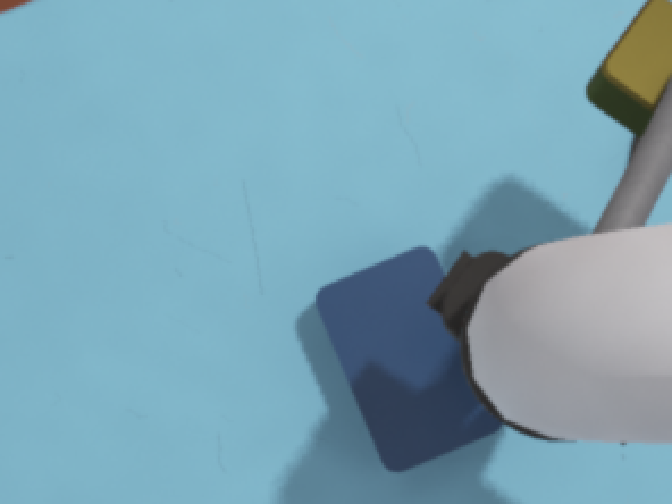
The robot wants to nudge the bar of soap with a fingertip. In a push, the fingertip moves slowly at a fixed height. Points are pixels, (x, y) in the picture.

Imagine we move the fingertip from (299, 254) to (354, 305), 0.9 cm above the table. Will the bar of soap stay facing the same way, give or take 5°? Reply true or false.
true
